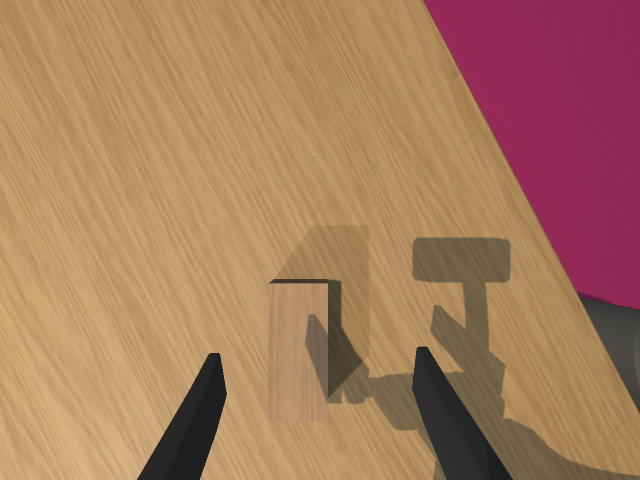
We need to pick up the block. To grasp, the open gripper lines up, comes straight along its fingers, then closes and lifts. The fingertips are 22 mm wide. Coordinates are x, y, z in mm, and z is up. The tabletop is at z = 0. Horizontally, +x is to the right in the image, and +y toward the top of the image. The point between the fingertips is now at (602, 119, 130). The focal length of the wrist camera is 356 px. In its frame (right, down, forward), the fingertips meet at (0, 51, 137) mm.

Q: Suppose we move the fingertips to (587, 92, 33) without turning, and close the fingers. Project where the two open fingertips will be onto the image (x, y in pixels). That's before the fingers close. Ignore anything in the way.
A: (239, 364) and (350, 360)

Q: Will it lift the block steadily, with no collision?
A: Yes
